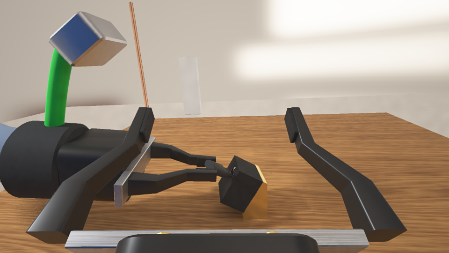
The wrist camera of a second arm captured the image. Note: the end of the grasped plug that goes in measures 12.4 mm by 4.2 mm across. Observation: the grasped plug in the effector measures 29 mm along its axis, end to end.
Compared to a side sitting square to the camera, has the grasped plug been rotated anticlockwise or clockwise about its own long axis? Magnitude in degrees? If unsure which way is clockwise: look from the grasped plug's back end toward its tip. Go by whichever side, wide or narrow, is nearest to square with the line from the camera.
Hard to tell from this view: probably between 54° clockwise and 15° clockwise. A closer look or another angle would help.

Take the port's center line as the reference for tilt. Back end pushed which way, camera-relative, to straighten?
Away from the camera.

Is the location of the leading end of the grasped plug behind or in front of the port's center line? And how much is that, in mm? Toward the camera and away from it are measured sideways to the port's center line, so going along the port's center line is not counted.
Unclear from this view: probably between 13.0 mm in front and 2.0 mm behind. I'd look again from closer, or from another side.

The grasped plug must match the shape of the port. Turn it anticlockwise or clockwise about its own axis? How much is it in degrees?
Hard to tell from this view: probably between 21° clockwise and 18° anticlockwise. A closer look or another angle would help.
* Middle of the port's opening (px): (232, 172)
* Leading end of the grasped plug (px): (228, 173)
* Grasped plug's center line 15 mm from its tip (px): (219, 169)
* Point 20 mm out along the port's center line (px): (216, 164)
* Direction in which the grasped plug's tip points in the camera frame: [0.64, 0.35, 0.68]
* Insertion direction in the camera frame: [0.87, 0.45, 0.19]
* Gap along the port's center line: 5.2 mm
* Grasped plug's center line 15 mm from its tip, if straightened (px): (216, 167)
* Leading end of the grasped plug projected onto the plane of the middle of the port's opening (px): (233, 175)
